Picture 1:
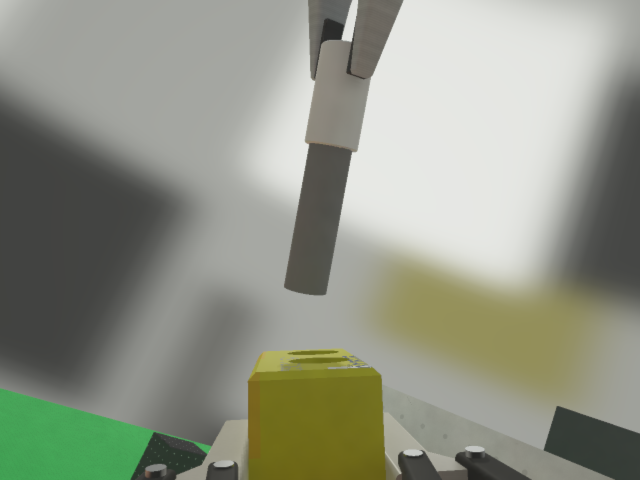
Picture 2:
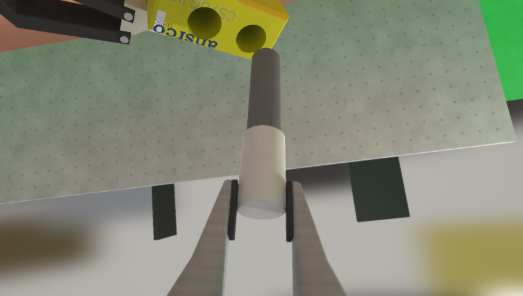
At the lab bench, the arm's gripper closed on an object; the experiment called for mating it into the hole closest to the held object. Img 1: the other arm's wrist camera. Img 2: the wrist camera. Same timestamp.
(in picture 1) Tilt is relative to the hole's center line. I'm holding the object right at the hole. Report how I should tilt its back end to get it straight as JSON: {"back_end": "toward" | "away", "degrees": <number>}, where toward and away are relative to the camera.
{"back_end": "away", "degrees": 13}

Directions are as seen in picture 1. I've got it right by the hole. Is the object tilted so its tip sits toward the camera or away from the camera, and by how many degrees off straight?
Tip away from the camera, 13°

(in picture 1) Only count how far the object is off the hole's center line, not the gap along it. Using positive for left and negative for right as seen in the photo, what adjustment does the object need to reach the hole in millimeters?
-2 mm

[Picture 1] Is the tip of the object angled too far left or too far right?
Too far left

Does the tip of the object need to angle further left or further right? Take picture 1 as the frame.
Further right

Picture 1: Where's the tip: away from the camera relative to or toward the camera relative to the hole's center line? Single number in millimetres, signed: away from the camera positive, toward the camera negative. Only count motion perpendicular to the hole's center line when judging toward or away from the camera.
2

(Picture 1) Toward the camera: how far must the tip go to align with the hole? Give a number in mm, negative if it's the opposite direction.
2
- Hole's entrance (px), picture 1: (313, 352)
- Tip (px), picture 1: (305, 289)
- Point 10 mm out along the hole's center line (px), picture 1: (312, 324)
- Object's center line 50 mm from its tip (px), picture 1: (329, 153)
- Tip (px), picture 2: (266, 59)
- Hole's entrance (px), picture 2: (251, 39)
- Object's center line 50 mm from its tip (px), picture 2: (263, 133)
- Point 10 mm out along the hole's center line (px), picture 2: (255, 49)
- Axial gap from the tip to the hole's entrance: 22 mm
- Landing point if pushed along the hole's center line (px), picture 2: (255, 37)
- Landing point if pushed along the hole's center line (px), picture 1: (306, 352)

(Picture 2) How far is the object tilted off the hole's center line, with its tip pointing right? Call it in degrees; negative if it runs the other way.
17

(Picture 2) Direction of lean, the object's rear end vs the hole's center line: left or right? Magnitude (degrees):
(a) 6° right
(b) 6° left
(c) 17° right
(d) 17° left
d
